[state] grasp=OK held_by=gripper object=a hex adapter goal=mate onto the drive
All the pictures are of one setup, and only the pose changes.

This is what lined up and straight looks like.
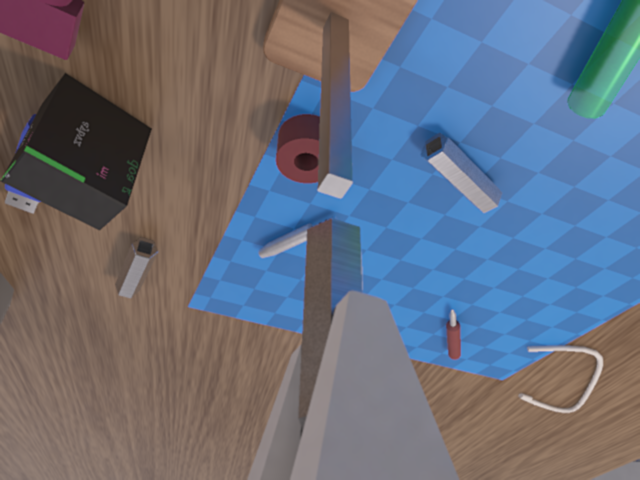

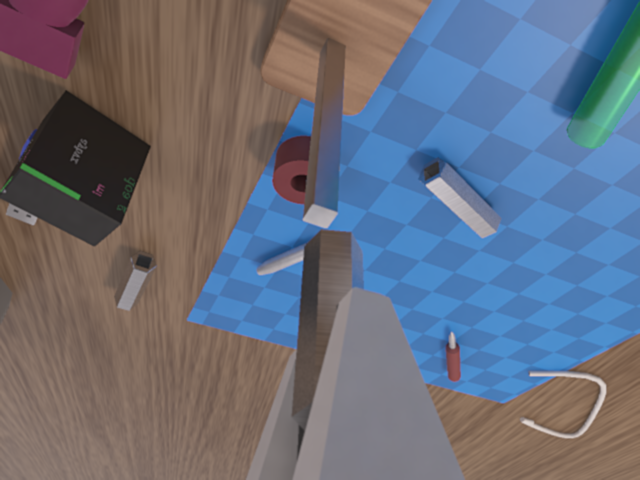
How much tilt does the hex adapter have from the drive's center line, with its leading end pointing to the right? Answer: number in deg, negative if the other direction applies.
-1
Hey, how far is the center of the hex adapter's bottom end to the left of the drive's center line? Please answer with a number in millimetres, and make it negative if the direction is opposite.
-3.5
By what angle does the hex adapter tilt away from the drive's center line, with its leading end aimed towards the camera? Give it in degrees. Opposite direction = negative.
-7
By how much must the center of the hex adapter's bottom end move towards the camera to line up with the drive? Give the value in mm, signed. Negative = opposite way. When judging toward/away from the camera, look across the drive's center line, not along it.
0.1
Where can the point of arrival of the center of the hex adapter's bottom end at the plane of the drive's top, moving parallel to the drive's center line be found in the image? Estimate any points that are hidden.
[335, 217]
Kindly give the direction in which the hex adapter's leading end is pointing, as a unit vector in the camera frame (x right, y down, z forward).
[0.03, -0.70, 0.72]

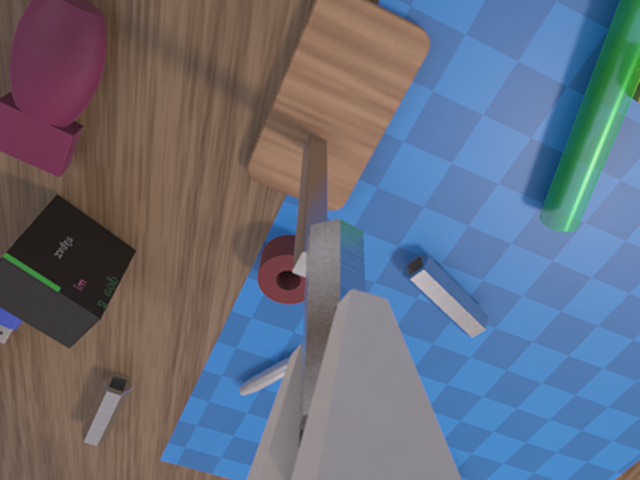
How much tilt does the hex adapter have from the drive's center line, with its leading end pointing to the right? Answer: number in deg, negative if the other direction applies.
1
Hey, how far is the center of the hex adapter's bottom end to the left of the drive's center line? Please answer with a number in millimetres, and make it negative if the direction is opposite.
-5.4
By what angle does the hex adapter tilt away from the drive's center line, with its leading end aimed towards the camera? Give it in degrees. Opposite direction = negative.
19
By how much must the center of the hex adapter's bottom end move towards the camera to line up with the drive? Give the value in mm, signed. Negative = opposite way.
-9.6
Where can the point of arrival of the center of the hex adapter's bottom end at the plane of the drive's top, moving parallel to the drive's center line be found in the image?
[334, 231]
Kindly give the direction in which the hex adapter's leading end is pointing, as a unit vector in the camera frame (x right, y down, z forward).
[0.02, -0.79, 0.62]
